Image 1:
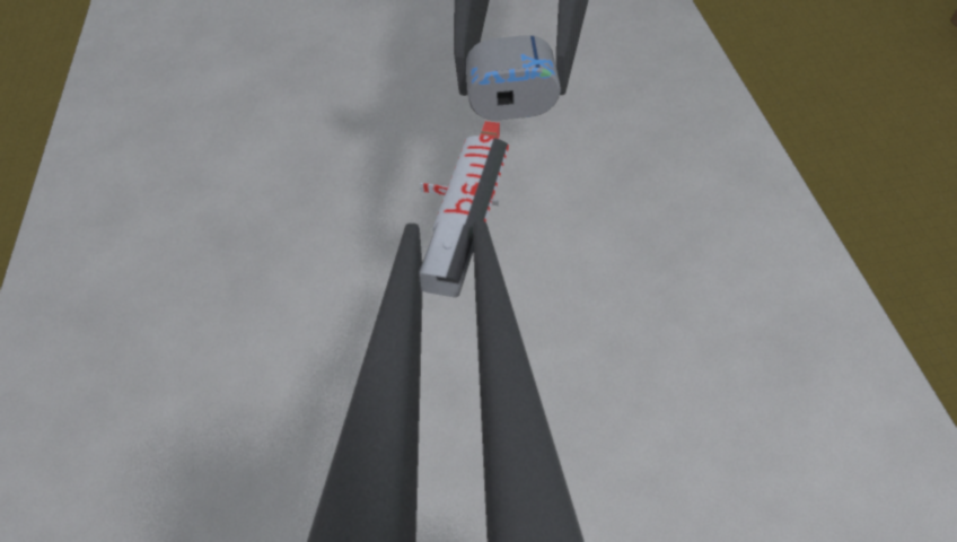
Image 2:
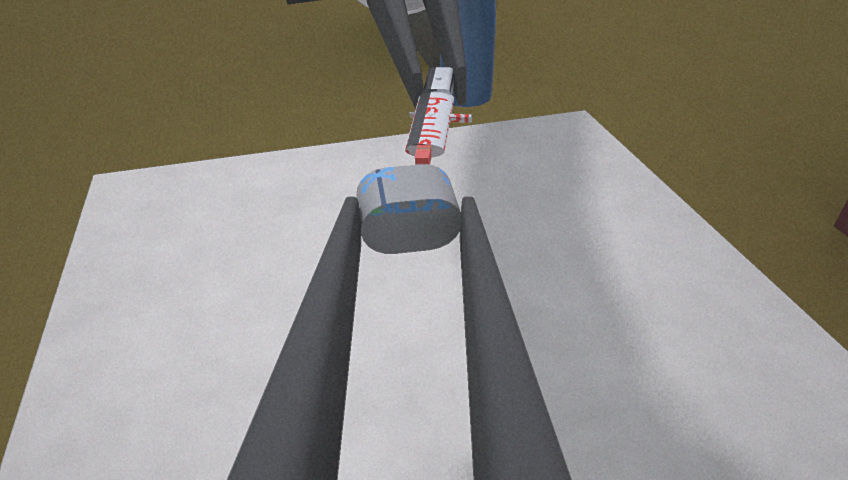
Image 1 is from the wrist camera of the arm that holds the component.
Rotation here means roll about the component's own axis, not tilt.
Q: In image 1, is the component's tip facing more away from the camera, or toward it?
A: Away

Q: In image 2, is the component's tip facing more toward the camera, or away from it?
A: Toward

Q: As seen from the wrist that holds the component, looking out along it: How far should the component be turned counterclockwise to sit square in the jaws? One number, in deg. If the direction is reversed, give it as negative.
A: -2
